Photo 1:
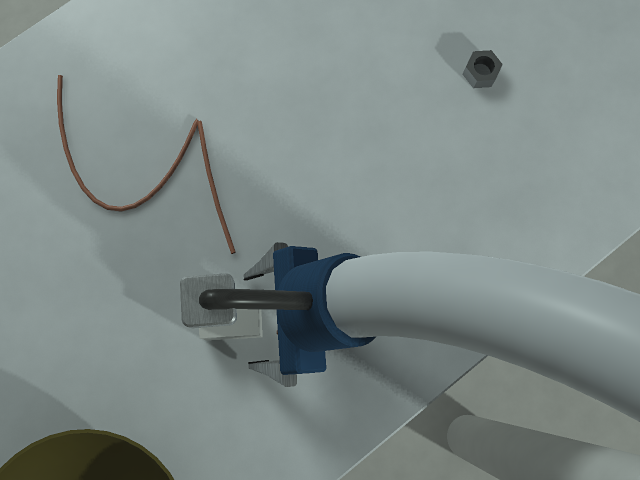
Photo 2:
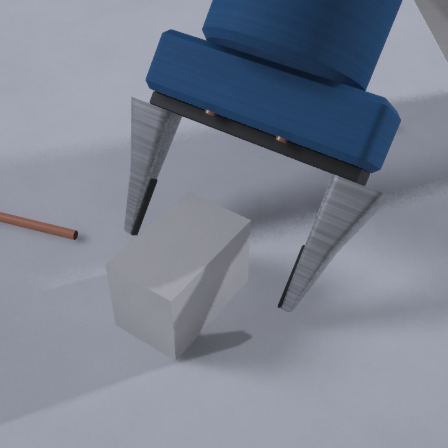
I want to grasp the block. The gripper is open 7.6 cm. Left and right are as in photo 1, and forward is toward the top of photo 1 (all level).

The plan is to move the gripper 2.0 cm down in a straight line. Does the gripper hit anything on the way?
Yes.
